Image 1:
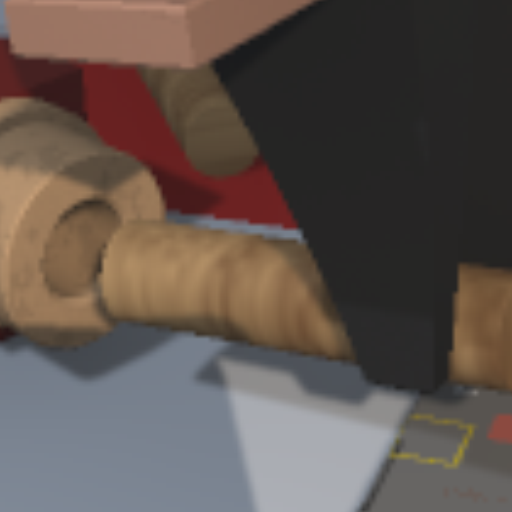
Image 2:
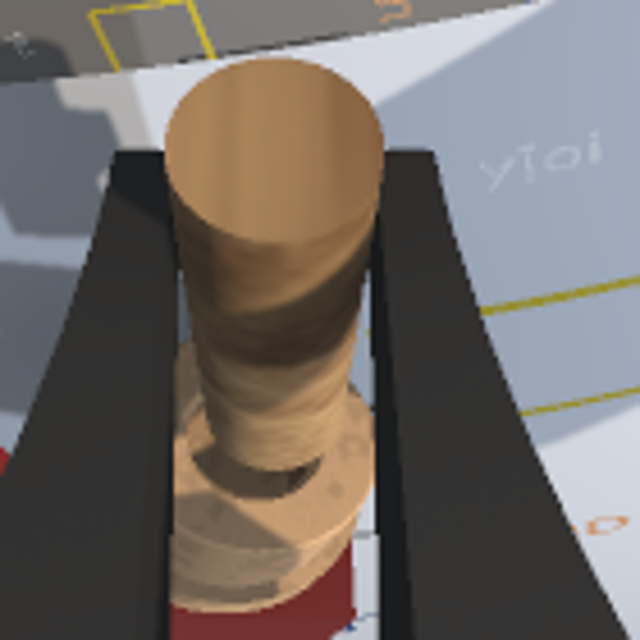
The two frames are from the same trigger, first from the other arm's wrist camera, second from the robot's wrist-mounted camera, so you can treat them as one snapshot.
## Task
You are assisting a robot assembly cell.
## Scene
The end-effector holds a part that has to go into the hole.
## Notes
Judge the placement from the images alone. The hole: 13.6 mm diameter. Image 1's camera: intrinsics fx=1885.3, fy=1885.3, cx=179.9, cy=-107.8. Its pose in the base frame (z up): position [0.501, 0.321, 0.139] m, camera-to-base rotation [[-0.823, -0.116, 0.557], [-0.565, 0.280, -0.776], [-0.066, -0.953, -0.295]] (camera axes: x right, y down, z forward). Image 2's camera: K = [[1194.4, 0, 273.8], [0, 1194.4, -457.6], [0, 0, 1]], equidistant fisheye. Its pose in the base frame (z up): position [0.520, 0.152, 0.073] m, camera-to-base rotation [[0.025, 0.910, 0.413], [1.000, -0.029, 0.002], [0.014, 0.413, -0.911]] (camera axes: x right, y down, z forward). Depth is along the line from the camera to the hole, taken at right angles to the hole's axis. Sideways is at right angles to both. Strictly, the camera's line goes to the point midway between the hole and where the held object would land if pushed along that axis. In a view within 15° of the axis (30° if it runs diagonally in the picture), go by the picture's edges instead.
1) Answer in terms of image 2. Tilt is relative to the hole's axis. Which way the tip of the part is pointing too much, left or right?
It points too much to the right.
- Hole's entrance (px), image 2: (252, 437)
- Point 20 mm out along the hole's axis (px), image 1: (187, 302)
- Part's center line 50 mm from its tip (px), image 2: (274, 188)
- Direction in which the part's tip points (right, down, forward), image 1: [-0.80, -0.01, 0.61]
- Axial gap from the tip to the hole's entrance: 9.6 mm
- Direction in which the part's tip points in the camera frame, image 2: [0.00, 0.85, 0.52]
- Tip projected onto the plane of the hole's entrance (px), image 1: (87, 246)
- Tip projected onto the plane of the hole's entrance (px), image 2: (252, 443)
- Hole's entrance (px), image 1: (88, 251)
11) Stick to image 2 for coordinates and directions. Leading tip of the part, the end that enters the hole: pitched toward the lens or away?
Away
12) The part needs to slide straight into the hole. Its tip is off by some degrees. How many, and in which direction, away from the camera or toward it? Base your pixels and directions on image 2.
12 degrees, away from the camera.
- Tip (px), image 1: (133, 269)
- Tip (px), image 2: (274, 409)
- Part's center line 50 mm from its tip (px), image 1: (480, 326)
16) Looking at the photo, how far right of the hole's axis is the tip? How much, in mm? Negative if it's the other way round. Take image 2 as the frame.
0.3
